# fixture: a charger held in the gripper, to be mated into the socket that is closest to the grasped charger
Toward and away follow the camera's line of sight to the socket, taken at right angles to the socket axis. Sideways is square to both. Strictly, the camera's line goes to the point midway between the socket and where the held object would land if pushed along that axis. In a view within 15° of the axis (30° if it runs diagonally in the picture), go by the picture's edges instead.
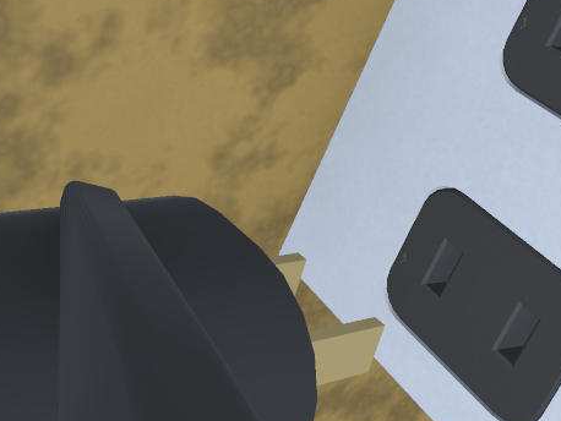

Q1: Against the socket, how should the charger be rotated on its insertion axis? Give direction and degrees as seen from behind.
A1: Clockwise 5°
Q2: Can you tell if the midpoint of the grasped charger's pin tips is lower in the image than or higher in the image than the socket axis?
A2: Higher
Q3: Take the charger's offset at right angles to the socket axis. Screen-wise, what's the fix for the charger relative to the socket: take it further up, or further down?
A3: Take it further down on the screen.
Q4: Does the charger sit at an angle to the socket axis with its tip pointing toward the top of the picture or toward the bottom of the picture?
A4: Up
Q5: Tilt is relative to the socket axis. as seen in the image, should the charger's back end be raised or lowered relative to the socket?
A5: it should be raised.
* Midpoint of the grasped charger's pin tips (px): (333, 309)
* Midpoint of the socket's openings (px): (476, 300)
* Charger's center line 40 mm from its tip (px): (41, 369)
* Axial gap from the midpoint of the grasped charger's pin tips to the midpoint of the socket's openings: 26.5 mm
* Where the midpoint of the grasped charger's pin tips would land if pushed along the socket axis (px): (474, 294)
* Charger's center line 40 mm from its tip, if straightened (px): (39, 340)
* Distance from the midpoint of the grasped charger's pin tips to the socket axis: 0.8 mm
